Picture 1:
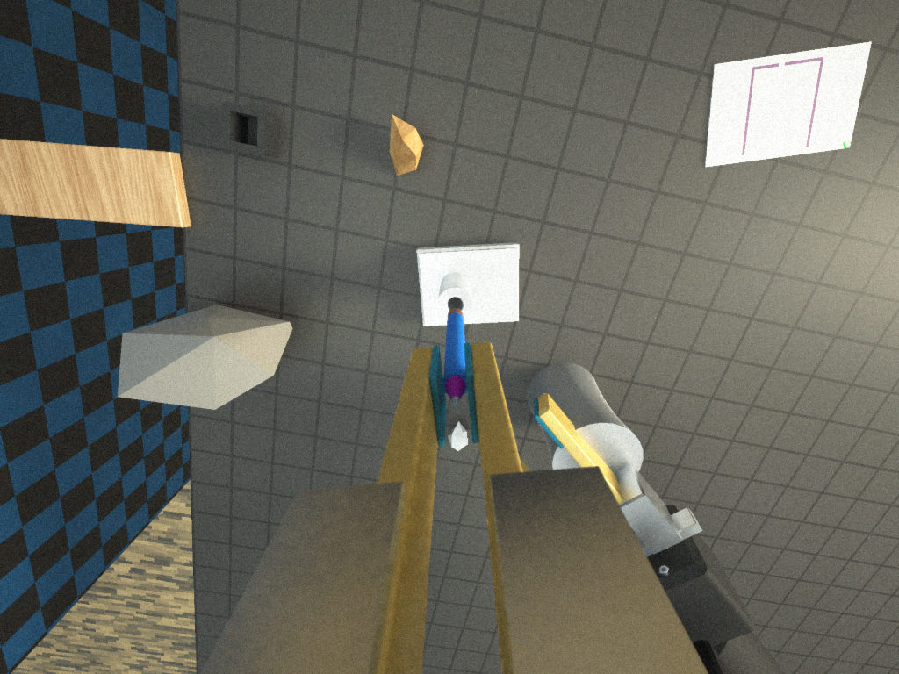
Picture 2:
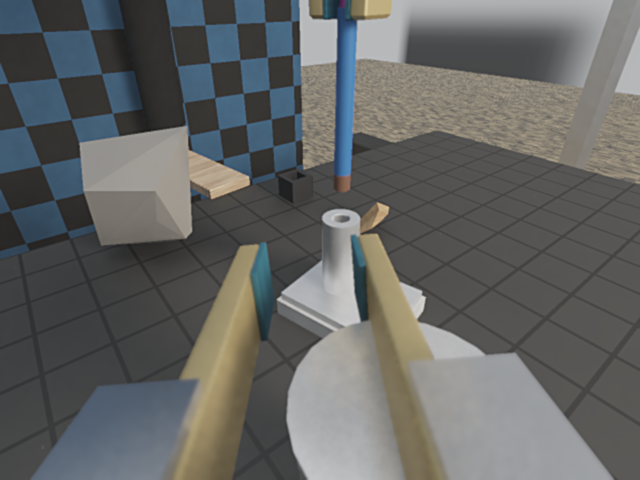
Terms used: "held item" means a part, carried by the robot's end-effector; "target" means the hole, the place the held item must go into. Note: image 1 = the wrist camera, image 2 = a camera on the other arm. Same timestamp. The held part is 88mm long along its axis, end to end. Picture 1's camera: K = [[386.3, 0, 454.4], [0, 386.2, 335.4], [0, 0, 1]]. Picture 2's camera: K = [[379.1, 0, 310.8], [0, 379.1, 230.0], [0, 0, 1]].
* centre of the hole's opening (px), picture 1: (455, 305)
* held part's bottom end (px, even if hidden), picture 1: (455, 315)
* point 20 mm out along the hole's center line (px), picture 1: (455, 316)
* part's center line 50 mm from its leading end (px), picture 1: (455, 353)
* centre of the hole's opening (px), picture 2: (341, 218)
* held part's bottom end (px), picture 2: (341, 189)
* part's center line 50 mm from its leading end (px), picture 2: (345, 80)
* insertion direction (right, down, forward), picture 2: [0.01, 0.86, 0.52]
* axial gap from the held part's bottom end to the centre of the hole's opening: 16 mm
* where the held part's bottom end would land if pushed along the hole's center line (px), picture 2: (340, 218)
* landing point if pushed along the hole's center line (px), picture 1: (455, 306)
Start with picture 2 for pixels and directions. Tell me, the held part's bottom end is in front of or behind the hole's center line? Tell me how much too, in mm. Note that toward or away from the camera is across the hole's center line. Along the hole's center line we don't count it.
in front, 1 mm
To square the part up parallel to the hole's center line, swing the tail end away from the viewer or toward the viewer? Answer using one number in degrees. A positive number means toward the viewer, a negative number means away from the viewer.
0
